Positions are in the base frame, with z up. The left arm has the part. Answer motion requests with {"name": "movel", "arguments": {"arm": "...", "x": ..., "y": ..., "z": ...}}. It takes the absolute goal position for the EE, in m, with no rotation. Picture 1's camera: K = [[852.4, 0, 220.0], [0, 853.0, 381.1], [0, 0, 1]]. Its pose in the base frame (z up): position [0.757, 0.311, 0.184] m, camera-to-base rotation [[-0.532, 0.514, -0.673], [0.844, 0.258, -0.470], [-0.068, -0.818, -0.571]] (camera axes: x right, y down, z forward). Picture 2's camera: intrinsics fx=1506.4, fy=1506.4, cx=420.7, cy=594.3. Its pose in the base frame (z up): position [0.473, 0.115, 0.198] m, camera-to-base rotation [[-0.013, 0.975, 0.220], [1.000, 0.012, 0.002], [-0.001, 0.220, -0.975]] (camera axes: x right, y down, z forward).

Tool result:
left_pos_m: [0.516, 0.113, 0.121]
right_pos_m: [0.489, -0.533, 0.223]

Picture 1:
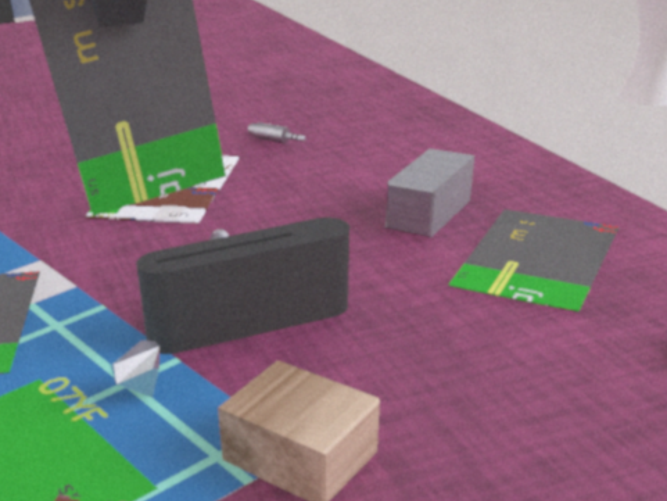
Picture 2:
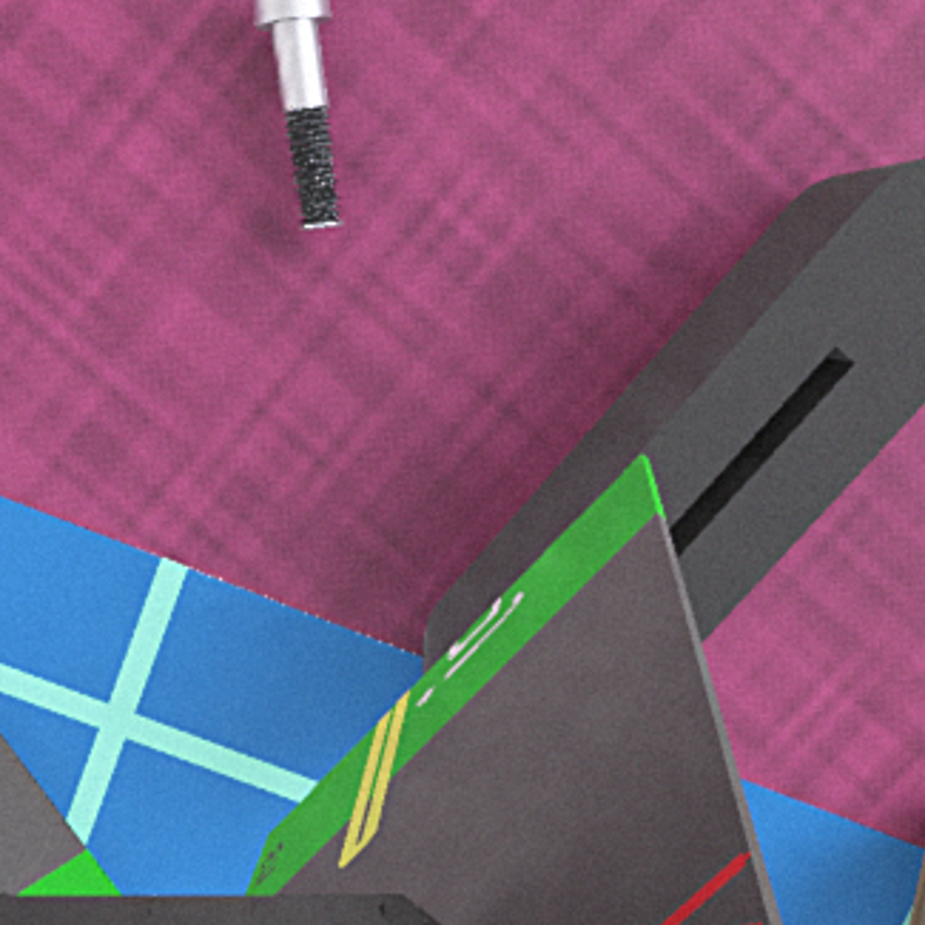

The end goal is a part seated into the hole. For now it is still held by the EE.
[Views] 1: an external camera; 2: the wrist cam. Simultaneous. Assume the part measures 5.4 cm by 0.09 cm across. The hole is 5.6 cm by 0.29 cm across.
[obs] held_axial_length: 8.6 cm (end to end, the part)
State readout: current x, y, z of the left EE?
[0.516, 0.113, 0.121]

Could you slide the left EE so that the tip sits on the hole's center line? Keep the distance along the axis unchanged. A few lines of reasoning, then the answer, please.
Now at [0.516, 0.113, 0.121]
Move by [-0.007, 0.024, 0.000]
x: 0.516 - 0.007 = 0.509
y: 0.113 + 0.024 = 0.137
z: 0.121 + 0.000 = 0.121
Answer: {"name": "movel", "arguments": {"arm": "left", "x": 0.509, "y": 0.137, "z": 0.121}}

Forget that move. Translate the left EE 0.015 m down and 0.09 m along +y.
{"name": "movel", "arguments": {"arm": "left", "x": 0.516, "y": 0.203, "z": 0.106}}
